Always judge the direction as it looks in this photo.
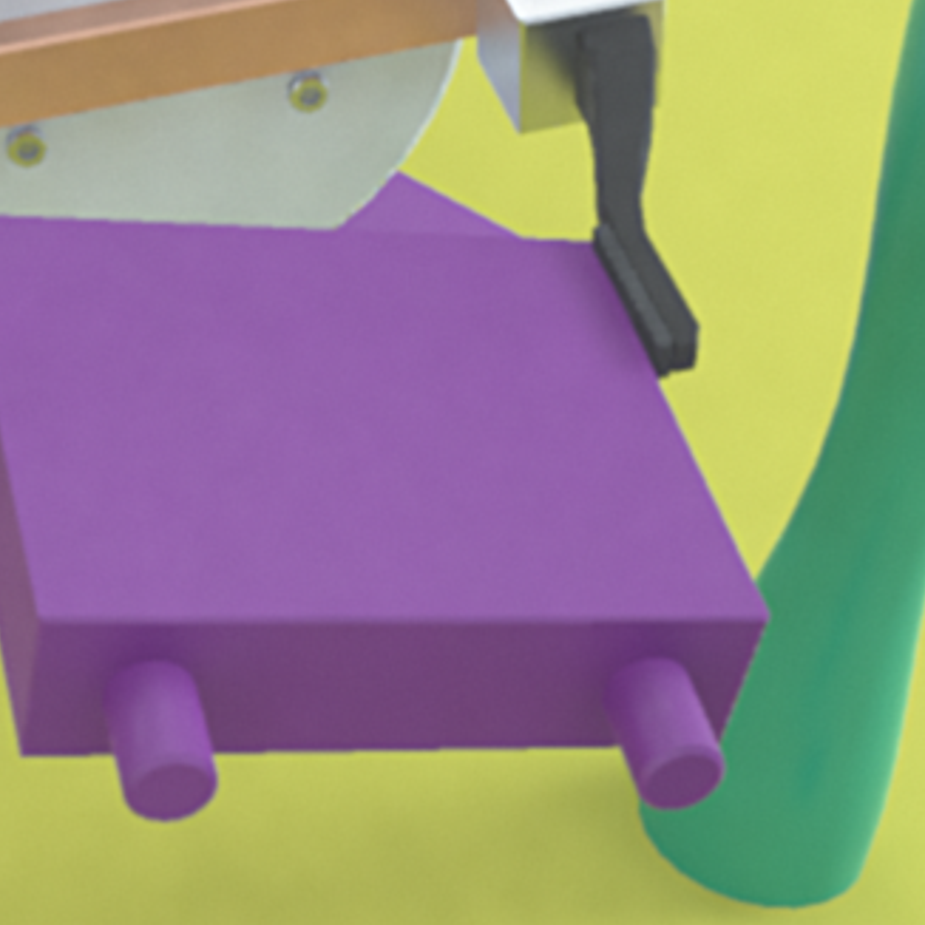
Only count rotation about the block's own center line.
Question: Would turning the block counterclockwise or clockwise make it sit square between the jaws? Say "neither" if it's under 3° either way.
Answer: counterclockwise
